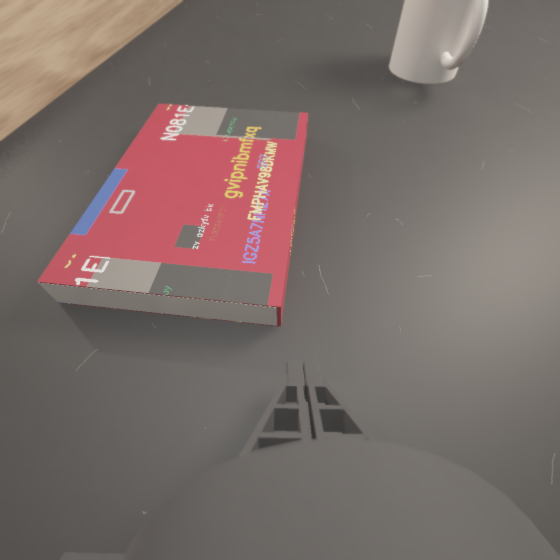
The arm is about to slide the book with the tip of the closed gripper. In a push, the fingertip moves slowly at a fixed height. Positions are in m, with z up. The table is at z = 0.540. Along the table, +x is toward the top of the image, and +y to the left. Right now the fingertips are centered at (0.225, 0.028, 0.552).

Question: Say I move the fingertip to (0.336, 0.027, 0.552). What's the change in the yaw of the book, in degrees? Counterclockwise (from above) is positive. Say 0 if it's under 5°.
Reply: 0

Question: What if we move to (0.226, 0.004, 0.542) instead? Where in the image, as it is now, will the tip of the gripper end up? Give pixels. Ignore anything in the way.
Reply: (349, 374)

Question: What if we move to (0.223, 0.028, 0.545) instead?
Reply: (301, 377)

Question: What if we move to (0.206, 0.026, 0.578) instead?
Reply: (312, 392)

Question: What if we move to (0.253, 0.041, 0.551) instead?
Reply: (274, 317)

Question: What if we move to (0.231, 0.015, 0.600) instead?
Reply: (345, 301)

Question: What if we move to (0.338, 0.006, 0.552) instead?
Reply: (328, 205)

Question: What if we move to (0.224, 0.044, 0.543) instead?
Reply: (269, 376)
